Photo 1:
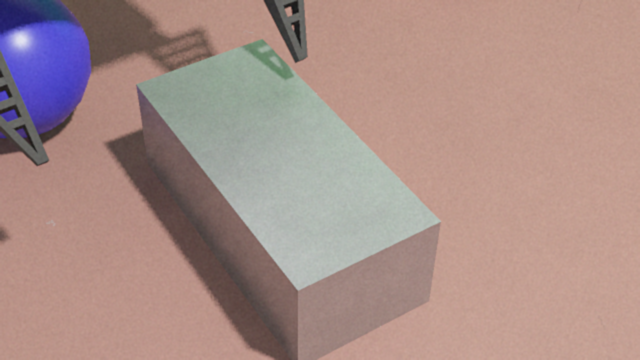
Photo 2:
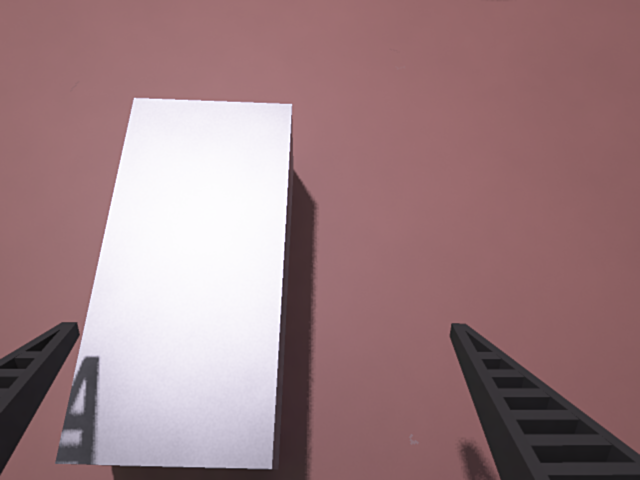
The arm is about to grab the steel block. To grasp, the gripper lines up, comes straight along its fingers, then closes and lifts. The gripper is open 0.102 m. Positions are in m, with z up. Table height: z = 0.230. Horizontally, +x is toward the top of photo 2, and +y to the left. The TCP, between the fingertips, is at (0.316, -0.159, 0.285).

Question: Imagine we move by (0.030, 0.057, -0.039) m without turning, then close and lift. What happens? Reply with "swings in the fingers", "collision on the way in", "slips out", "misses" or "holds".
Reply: collision on the way in
